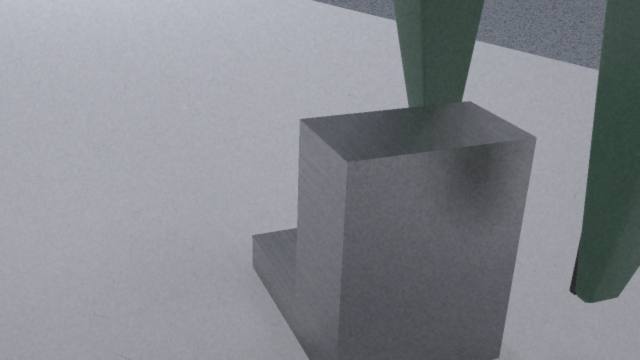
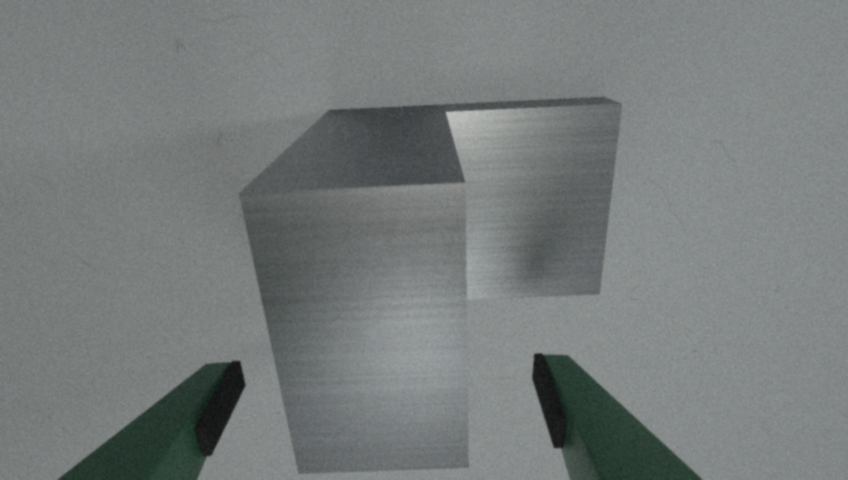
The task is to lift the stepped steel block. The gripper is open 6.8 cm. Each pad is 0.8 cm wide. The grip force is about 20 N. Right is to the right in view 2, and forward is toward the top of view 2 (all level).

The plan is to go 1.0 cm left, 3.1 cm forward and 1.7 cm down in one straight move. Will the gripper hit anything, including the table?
No
